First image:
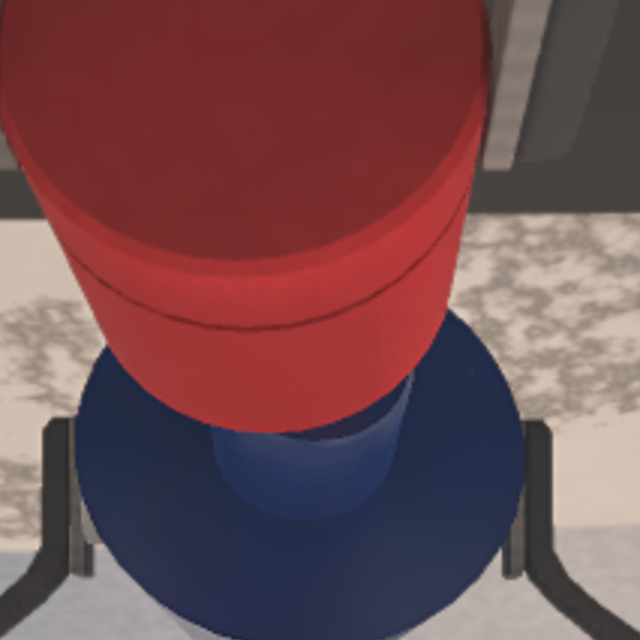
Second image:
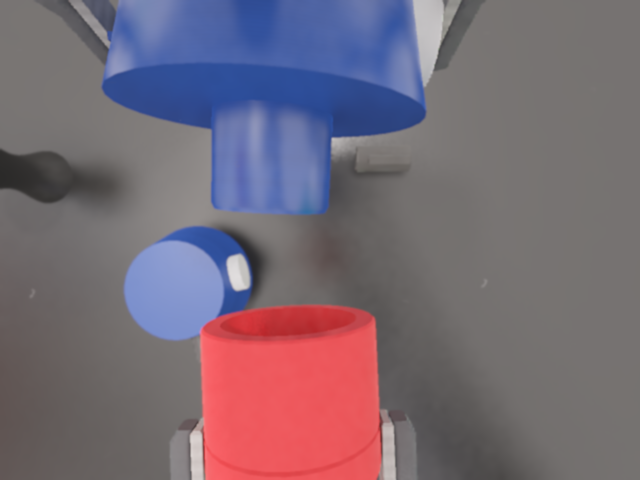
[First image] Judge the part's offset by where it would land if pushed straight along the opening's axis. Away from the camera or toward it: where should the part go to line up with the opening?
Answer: Toward it

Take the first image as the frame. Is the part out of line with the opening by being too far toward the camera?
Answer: No

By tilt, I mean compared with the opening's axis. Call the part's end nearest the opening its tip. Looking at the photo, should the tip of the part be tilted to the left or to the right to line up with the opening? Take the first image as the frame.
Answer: To the left.

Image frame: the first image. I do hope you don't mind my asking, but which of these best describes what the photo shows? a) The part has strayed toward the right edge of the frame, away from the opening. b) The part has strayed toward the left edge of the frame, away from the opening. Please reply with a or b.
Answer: a

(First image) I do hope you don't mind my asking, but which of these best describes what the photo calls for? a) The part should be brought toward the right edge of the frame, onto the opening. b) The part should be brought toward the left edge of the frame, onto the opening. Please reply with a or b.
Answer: b

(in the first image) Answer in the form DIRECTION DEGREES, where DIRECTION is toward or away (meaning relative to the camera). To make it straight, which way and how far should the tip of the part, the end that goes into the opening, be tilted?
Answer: toward 8

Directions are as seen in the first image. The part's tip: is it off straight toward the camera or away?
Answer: Away, by 8°.

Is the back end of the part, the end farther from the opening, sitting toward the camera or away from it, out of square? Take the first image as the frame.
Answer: Toward the camera
